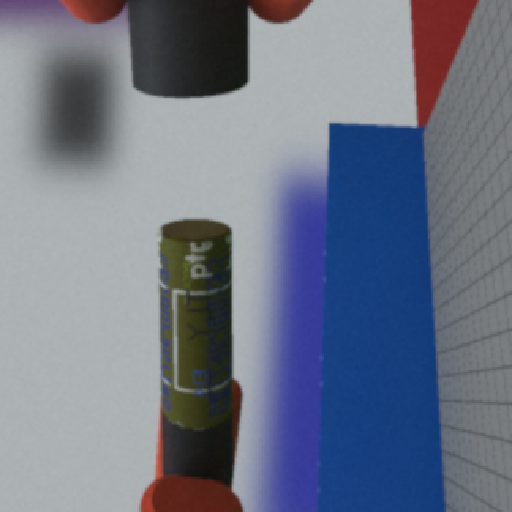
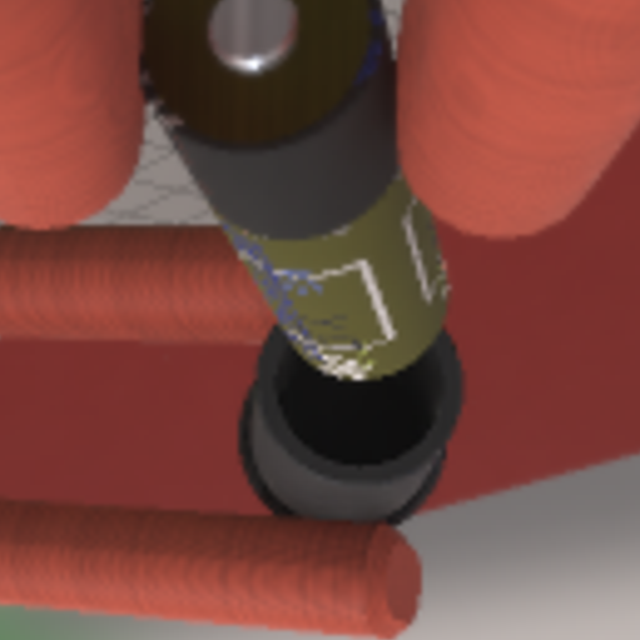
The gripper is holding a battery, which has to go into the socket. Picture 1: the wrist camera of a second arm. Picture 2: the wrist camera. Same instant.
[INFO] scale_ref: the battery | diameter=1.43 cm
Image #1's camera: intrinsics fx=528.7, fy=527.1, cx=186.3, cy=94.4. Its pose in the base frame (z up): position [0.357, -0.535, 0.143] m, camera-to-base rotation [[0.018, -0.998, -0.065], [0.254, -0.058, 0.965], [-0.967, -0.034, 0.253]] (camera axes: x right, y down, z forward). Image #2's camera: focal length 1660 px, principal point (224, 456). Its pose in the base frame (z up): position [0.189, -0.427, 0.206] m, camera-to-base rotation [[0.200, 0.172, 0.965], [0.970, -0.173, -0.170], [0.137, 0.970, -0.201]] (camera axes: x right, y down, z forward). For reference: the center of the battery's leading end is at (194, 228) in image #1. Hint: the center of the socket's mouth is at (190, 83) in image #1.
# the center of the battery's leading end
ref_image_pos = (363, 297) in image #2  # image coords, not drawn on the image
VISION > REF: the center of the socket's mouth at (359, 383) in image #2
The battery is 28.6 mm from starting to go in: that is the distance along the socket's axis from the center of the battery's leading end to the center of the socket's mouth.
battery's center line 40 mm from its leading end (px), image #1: (197, 425)
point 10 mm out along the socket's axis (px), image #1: (192, 134)
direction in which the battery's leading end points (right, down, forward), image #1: [-0.01, -1.00, -0.06]
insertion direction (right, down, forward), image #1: [-0.04, -0.97, -0.26]
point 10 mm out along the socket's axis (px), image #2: (368, 357)
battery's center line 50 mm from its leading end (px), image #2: (255, 32)
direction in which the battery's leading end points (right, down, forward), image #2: [0.20, 0.20, 0.96]
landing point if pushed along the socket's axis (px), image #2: (340, 382)
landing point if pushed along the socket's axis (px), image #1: (189, 85)
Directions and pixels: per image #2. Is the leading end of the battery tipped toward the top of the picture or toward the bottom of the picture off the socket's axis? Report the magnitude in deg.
0°
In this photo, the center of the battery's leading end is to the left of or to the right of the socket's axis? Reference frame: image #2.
left
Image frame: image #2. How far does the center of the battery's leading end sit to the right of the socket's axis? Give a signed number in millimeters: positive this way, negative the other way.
-2.0
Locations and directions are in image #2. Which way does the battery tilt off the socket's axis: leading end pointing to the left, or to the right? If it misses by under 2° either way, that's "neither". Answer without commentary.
right
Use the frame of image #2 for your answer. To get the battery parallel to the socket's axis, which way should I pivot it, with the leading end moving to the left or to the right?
left
